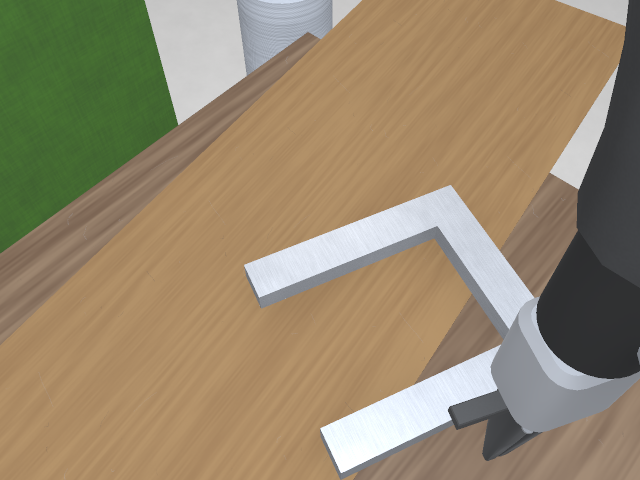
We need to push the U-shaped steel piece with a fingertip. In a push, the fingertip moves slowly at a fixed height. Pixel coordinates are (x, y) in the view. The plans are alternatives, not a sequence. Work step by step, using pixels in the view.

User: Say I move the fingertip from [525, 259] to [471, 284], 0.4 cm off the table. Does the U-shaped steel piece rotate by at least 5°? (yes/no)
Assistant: Center of mass: [422, 306]
The line of the push goes through the center of mass.
That leaves almost no lever to turn it.
Answer: no

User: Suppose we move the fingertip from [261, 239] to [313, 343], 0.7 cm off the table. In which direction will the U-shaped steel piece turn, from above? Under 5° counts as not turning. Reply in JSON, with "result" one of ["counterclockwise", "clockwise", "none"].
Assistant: Center of mass: [422, 306]
Looking along the push, its line passes 7.2 cm right of the center of mass.
Pushing on the right turns it counterclockwise.
Answer: {"result": "counterclockwise"}
